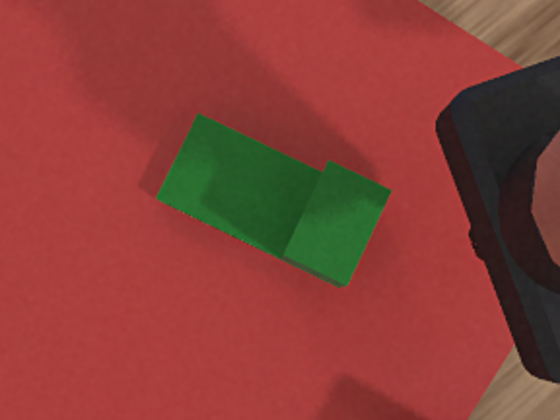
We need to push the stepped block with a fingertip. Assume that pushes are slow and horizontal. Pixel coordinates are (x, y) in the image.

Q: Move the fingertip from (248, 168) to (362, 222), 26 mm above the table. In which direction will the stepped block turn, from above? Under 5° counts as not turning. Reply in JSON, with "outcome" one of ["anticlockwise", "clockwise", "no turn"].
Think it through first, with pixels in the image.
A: In the image, it goes mostly right.
The center of mass is at (303, 213).
The push's line passes above the center of mass.
Pushing right, above the center of mass, turns it clockwise.
Answer: {"outcome": "clockwise"}
